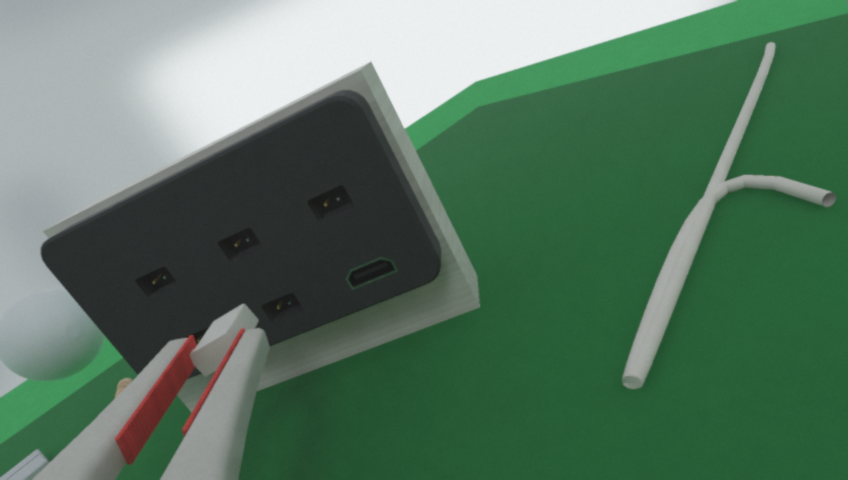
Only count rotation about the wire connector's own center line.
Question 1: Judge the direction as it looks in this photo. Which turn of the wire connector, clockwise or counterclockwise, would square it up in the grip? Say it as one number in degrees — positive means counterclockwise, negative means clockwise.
-23
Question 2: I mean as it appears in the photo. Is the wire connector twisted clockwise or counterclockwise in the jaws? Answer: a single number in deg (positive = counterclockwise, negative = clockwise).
23
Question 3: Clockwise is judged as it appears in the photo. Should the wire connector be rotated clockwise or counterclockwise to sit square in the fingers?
clockwise
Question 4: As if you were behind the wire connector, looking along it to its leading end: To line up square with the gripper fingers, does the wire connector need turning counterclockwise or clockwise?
clockwise
